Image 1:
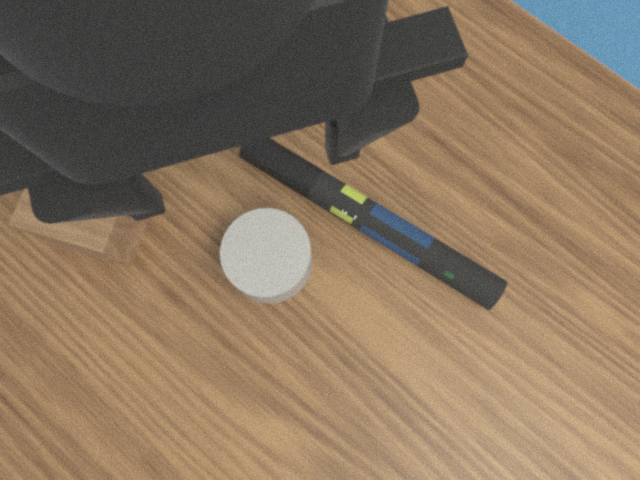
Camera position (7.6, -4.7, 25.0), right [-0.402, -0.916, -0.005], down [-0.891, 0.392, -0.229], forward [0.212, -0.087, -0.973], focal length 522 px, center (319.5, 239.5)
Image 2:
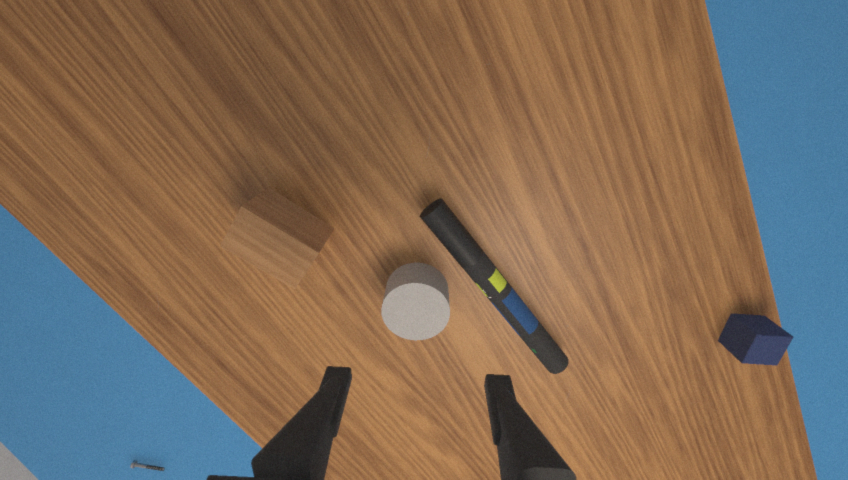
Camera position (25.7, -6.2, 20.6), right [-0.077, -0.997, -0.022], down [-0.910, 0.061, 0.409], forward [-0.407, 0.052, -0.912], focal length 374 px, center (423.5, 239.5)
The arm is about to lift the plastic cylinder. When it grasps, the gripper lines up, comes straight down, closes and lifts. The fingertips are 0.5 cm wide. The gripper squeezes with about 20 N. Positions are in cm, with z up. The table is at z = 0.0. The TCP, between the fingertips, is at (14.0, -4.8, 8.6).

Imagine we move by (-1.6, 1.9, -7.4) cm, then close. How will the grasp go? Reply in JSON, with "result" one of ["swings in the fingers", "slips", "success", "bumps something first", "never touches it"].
{"result": "bumps something first"}
